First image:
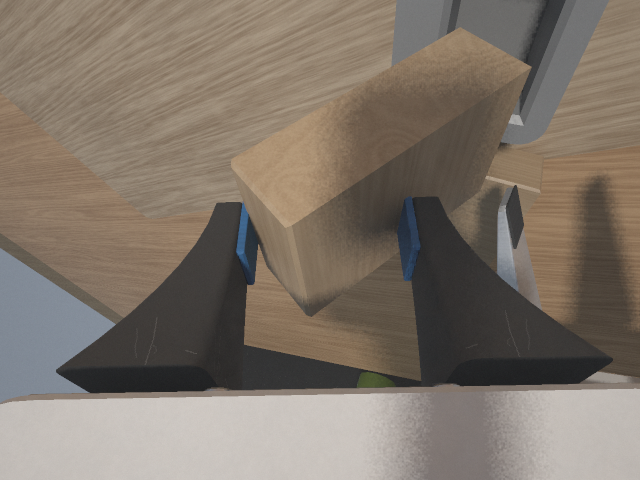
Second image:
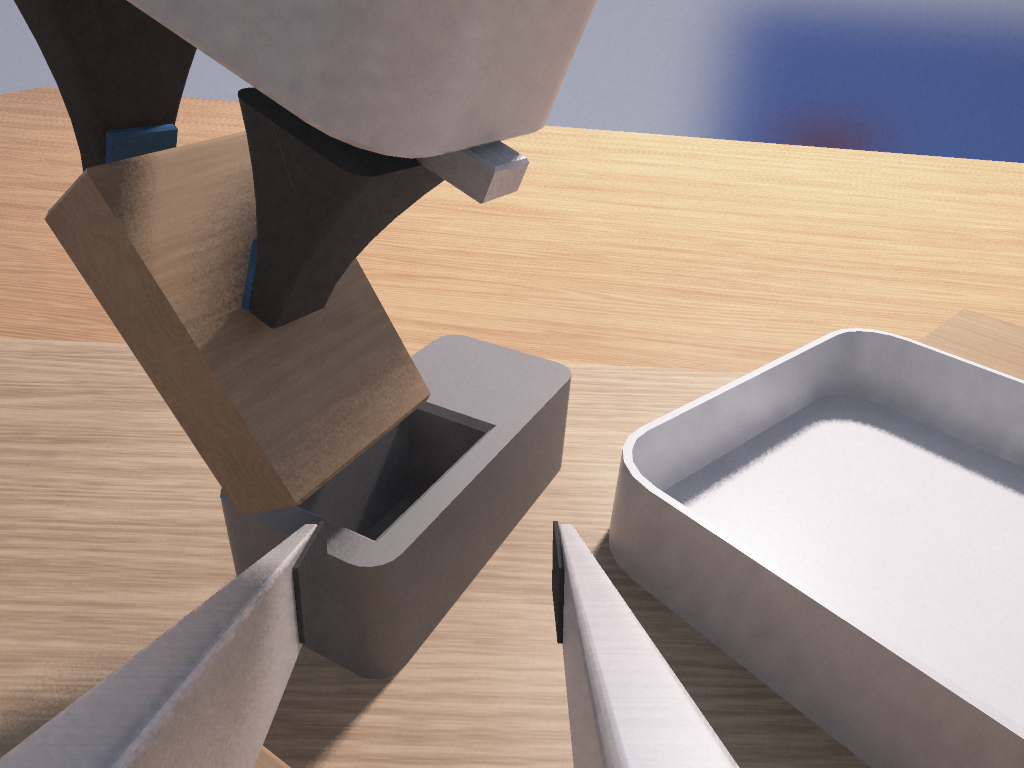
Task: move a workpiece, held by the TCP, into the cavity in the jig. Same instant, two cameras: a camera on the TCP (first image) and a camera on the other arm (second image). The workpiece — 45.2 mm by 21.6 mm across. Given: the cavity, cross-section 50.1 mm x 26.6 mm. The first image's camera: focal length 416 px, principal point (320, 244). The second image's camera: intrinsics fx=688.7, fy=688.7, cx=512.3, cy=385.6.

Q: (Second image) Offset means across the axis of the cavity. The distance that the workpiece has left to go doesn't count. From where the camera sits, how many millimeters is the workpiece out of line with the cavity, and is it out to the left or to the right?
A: 12 mm, to the left

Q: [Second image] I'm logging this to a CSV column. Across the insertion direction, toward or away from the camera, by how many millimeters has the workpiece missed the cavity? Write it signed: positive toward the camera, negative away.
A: 13

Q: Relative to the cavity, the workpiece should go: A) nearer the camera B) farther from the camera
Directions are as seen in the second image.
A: B

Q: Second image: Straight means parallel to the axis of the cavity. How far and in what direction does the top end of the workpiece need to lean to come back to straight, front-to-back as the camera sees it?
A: 21° toward the camera

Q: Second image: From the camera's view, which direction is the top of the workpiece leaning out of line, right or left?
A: Left

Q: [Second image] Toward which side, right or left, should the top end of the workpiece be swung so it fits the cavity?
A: right
